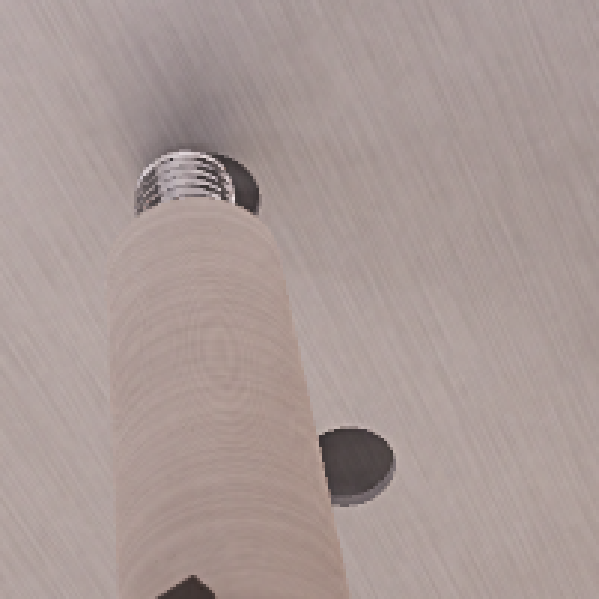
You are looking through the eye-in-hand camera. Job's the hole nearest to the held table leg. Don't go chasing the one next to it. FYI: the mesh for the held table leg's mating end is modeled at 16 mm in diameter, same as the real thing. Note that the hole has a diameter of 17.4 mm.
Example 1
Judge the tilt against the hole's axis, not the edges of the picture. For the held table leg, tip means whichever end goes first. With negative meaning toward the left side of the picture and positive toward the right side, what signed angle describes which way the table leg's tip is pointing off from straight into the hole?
-2.6°
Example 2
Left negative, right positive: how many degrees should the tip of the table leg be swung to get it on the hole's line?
2.6°
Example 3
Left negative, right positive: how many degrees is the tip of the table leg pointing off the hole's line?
-2.6°
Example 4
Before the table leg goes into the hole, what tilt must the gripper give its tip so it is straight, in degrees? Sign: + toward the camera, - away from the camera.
-1.9°
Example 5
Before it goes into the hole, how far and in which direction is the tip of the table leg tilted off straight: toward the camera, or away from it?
1.9° toward the camera
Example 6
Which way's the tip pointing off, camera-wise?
Toward the camera.
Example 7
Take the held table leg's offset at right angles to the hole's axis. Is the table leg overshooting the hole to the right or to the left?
left
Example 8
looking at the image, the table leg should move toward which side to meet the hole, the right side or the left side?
the right side
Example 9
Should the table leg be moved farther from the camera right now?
Yes
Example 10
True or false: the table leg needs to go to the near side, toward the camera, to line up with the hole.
False
